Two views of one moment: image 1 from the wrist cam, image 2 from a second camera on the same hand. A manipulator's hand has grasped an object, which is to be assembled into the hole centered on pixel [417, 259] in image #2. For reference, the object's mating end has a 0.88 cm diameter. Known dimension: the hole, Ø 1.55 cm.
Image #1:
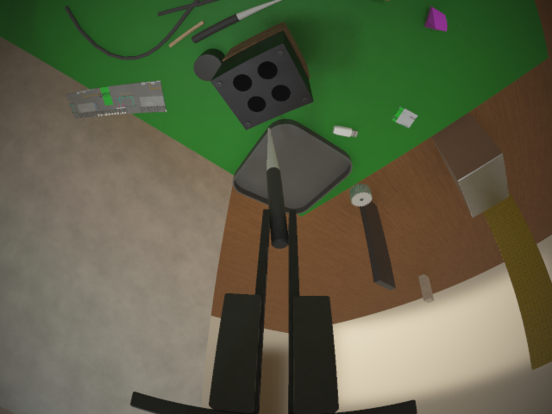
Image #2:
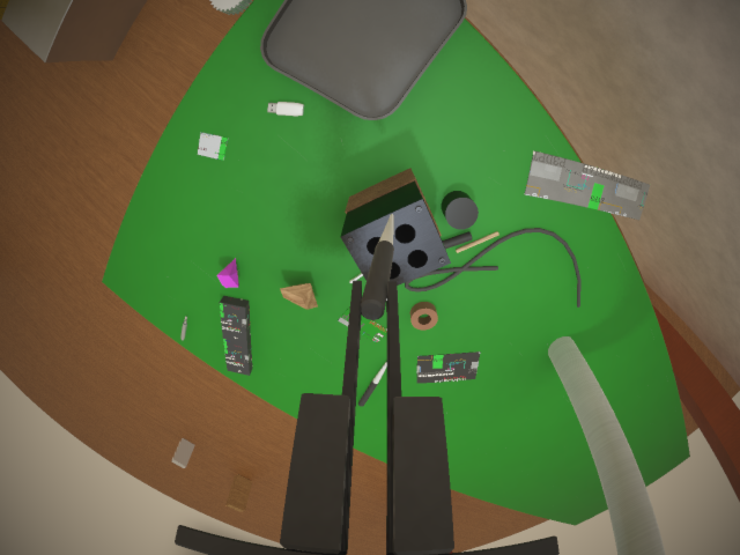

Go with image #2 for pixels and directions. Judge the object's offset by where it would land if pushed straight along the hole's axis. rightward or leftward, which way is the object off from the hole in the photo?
leftward
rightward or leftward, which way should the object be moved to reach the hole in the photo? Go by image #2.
rightward
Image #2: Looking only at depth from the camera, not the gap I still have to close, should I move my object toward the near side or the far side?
Toward the far side.
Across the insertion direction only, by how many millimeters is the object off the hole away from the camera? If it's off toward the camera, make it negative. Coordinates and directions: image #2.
-41.5 mm
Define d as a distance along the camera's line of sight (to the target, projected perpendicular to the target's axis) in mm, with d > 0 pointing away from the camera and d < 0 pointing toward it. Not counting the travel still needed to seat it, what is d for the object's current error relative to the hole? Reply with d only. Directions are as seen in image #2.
-41.5
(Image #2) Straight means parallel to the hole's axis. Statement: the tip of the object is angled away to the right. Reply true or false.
true
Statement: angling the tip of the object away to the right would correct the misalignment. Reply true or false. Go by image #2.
false
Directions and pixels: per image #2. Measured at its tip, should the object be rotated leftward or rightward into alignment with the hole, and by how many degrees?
Leftward, 6°
